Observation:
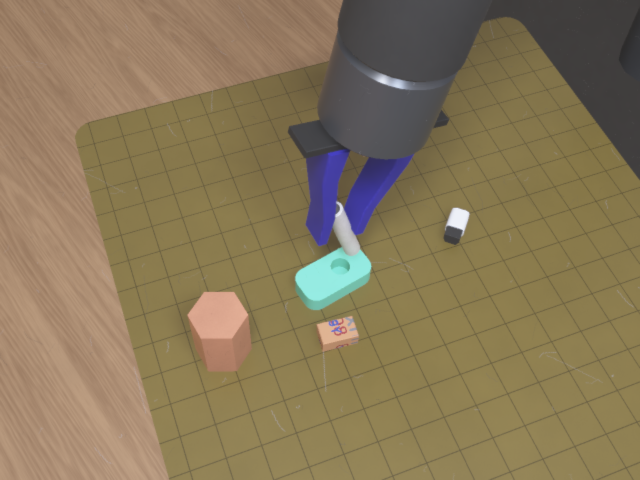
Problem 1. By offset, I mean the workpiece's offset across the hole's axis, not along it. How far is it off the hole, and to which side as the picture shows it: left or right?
7 mm to the right

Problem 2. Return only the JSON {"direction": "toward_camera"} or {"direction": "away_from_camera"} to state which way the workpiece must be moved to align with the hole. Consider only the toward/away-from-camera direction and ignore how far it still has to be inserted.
{"direction": "toward_camera"}

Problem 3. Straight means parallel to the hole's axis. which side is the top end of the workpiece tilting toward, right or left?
left

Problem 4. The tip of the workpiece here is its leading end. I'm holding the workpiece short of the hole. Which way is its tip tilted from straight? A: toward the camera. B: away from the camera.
B
